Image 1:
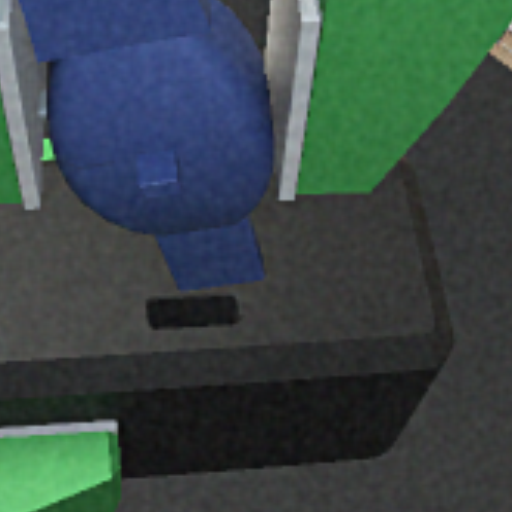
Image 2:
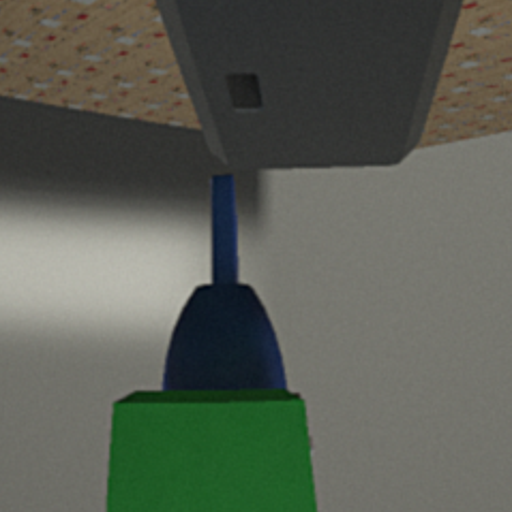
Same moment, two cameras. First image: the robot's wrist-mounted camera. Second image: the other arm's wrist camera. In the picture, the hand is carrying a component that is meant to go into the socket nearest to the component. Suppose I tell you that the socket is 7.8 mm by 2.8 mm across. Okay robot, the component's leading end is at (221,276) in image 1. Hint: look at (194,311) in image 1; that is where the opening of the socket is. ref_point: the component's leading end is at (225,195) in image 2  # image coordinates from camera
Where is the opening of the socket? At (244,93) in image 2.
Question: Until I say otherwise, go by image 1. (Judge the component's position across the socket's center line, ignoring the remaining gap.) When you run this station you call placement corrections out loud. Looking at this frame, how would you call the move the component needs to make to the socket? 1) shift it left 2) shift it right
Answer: 1
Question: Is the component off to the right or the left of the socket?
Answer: It's off to the right.
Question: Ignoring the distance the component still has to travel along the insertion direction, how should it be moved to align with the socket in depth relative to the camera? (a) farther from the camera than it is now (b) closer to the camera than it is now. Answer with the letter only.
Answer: a
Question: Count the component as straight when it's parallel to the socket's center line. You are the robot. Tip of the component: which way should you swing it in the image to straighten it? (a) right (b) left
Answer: b
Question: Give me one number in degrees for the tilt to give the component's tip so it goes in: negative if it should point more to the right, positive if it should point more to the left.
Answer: +15°
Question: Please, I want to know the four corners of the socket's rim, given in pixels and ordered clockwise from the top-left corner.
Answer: (147,299), (237,294), (241,322), (150,328)
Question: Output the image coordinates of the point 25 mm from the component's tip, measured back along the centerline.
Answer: (144,69)
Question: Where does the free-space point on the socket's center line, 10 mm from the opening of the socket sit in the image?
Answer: (202,251)
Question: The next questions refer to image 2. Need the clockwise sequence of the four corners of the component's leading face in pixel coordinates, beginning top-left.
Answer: (211,173), (233,173), (237,214), (217,215)
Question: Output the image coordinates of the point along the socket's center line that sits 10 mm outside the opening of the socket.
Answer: (243,200)
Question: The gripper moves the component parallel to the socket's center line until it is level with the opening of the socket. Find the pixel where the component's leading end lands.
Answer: (226,100)
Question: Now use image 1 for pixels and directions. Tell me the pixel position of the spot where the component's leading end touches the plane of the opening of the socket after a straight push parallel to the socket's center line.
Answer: (212,328)
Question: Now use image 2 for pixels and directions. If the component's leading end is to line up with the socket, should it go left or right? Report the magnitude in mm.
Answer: Right, 1.6 mm
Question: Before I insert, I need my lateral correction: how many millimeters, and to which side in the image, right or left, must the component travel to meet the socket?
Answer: 1.6 mm, right
